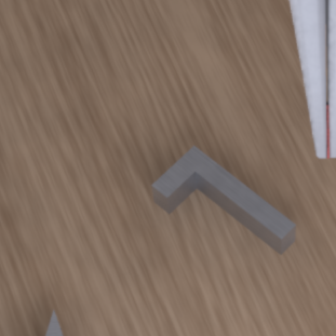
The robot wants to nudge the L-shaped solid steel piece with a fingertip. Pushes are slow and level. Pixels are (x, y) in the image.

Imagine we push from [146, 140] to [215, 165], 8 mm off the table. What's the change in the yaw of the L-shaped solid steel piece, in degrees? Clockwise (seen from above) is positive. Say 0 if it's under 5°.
15
